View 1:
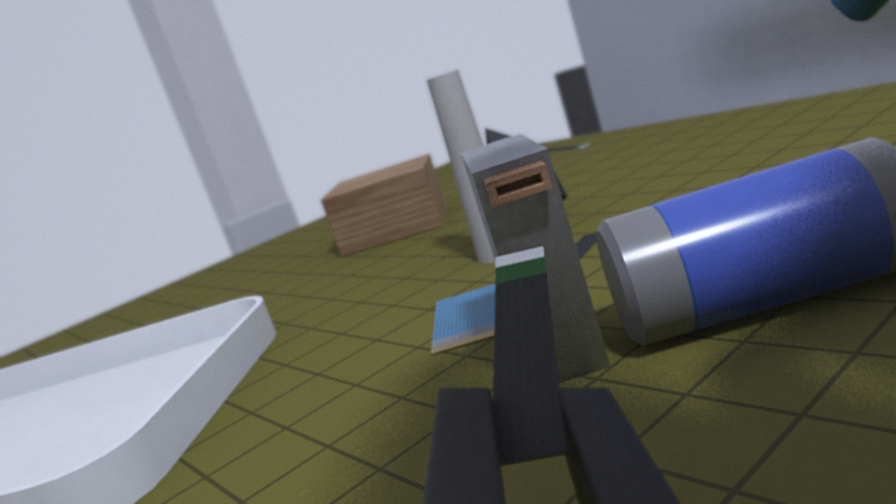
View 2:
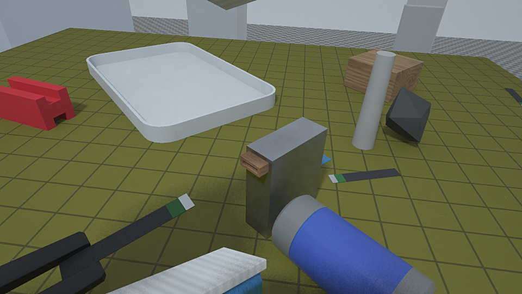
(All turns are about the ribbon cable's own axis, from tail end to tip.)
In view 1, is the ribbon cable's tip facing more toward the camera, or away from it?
away
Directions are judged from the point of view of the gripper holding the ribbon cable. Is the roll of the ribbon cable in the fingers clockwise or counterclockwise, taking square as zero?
counterclockwise
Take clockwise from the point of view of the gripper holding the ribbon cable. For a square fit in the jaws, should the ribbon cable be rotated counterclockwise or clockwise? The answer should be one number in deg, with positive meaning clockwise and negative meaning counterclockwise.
17
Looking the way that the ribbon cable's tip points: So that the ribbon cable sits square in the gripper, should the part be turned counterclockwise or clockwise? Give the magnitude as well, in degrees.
clockwise, 17°
